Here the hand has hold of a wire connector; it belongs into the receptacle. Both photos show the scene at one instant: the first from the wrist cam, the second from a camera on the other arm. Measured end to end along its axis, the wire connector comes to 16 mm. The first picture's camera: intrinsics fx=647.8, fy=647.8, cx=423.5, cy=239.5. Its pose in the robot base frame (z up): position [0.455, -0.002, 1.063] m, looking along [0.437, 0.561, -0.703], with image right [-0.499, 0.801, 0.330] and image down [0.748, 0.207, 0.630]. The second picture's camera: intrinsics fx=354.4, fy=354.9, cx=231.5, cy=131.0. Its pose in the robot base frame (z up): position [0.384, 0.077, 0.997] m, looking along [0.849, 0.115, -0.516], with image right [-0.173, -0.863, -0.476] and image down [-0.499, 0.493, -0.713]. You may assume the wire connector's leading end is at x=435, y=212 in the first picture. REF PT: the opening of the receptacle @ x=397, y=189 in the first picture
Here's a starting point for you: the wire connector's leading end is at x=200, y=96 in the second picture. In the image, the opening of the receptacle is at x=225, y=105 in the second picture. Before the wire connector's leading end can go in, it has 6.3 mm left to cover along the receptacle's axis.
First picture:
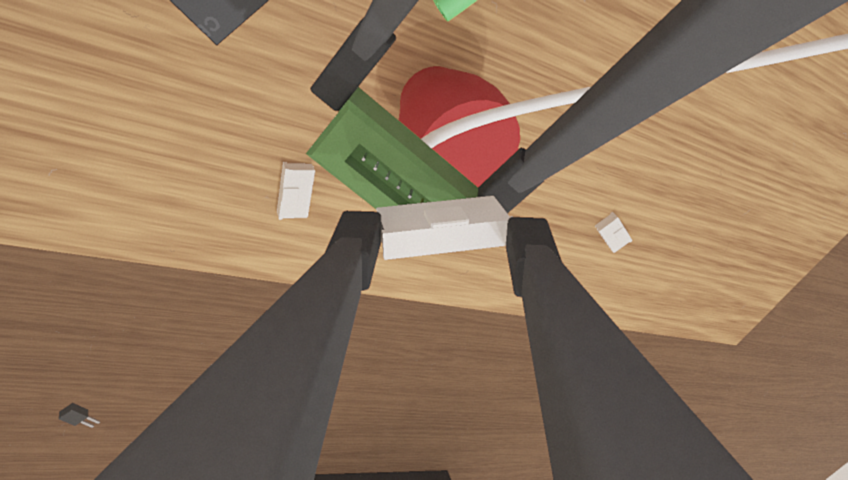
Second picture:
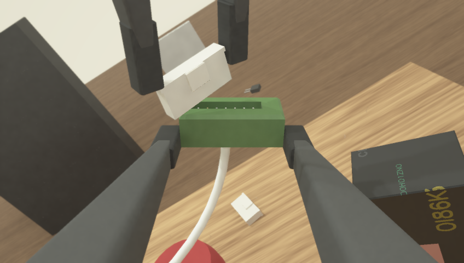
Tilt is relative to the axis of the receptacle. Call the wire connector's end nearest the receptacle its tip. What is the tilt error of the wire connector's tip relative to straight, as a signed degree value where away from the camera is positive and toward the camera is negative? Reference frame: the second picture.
+11°

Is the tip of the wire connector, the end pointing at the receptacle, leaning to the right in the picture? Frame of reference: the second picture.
Yes

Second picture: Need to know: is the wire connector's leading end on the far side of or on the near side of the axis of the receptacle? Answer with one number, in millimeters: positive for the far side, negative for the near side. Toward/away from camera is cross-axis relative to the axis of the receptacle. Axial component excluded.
-4

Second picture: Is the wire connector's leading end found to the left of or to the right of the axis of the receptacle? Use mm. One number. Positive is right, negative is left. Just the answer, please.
-11

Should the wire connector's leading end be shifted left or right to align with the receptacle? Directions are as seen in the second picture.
right

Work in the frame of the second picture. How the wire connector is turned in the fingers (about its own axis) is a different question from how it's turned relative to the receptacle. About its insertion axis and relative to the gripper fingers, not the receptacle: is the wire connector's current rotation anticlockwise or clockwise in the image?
anticlockwise

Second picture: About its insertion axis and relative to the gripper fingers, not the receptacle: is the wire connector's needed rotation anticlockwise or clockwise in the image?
clockwise

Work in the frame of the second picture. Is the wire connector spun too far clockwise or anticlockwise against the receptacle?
anticlockwise

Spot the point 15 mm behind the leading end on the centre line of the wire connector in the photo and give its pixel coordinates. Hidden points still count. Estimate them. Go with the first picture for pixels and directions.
x=449, y=236

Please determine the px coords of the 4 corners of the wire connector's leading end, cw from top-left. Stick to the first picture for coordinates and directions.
x=376, y=207, x=493, y=195, x=492, y=217, x=377, y=229

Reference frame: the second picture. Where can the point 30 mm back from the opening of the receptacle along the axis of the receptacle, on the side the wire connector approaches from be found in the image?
x=225, y=39

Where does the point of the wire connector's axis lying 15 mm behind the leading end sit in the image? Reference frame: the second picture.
x=189, y=67

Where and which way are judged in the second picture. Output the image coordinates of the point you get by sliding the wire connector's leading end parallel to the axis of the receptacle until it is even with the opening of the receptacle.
x=200, y=109

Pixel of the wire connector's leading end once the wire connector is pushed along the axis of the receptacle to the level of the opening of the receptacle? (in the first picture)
x=437, y=203
